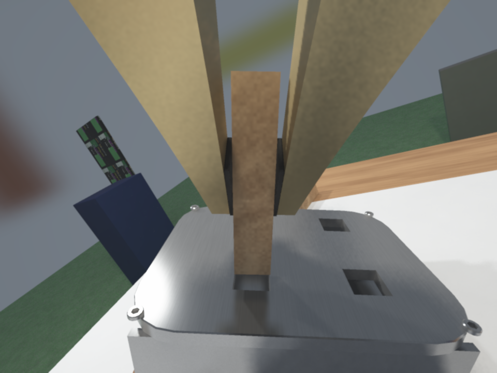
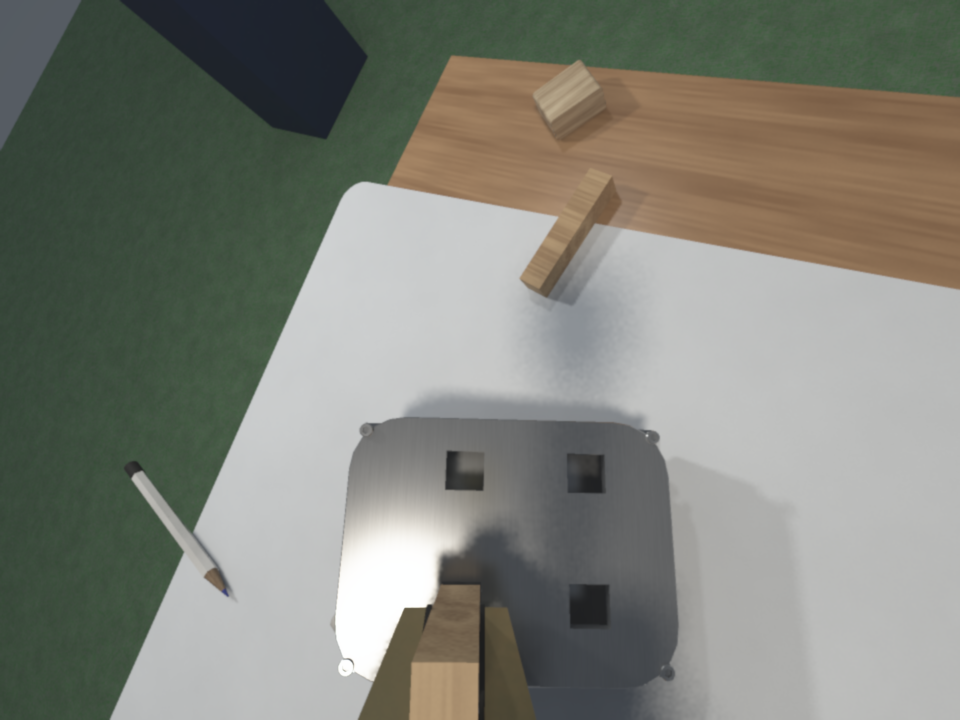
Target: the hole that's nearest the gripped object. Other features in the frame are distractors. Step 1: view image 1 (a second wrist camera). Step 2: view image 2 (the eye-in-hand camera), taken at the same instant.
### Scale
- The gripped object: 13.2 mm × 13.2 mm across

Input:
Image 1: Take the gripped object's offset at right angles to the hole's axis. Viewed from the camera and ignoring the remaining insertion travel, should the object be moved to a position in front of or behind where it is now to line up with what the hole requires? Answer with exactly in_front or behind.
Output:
in_front
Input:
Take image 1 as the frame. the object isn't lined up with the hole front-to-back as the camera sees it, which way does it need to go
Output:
forward, toward the camera
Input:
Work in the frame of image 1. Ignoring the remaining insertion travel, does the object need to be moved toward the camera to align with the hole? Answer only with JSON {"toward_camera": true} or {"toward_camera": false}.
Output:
{"toward_camera": true}
